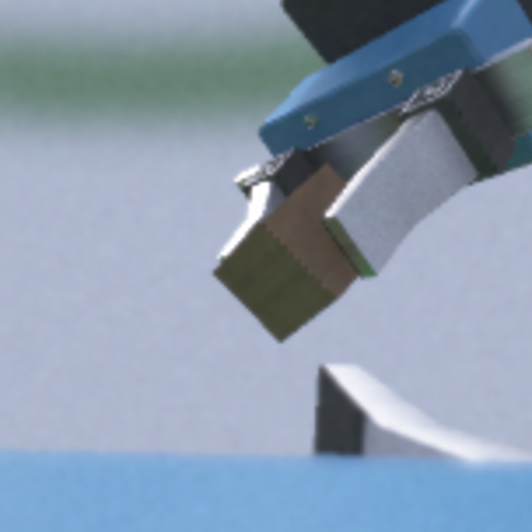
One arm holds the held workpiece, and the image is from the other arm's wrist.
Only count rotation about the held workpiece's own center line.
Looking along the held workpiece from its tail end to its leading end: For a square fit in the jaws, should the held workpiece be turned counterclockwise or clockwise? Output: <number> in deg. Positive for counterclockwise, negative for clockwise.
18
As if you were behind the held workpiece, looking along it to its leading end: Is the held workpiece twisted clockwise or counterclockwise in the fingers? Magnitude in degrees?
clockwise, 18°
